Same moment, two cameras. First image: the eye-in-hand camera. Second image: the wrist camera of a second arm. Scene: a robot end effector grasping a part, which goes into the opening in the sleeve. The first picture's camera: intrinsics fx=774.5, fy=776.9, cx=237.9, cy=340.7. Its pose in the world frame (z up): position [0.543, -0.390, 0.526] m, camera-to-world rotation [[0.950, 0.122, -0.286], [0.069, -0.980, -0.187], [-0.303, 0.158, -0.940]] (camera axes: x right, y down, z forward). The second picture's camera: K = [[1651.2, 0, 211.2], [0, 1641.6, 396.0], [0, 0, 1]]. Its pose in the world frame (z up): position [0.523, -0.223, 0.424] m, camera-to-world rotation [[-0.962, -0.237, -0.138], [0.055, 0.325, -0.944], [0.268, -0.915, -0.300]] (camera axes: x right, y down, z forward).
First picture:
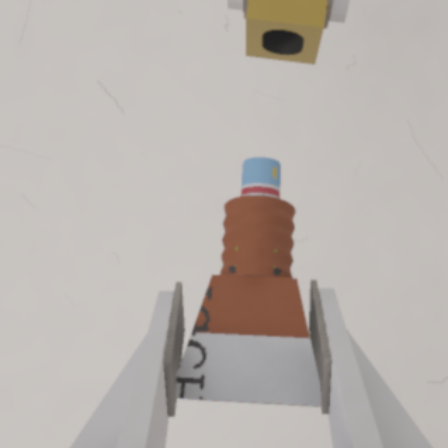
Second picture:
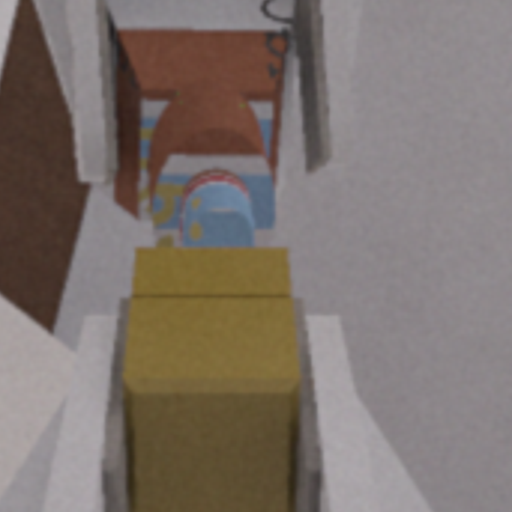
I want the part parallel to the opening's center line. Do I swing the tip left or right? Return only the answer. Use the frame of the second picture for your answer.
Left
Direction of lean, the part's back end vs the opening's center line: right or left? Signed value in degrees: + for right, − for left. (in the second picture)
-4.2
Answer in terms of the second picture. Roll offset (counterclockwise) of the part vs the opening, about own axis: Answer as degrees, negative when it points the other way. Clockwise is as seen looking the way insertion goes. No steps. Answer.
+2.6
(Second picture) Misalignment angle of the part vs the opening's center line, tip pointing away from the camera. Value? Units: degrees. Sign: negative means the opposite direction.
+4.6
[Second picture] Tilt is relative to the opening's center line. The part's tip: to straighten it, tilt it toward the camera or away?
Toward, by 4.6°.
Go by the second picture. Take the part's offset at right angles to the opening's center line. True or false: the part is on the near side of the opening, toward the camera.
False
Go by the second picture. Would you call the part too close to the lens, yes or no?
No
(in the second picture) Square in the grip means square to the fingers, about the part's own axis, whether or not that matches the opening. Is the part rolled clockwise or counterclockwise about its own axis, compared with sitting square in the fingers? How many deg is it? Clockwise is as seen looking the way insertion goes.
2.2 degrees counterclockwise
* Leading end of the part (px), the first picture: [262, 166]
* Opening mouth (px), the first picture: [282, 42]
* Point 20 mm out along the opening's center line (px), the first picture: [268, 153]
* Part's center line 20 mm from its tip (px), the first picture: [256, 275]
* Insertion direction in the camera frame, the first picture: [0.13, -0.99, 0.01]
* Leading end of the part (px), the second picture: [219, 252]
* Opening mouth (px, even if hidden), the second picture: [211, 334]
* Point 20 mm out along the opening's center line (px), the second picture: [211, 240]
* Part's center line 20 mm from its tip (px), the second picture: [205, 164]
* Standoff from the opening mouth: 22 mm
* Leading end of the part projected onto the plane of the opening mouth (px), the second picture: [221, 355]
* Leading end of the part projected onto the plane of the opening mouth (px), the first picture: [277, 47]
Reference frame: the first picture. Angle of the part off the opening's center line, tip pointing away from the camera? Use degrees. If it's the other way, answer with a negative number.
+4.6
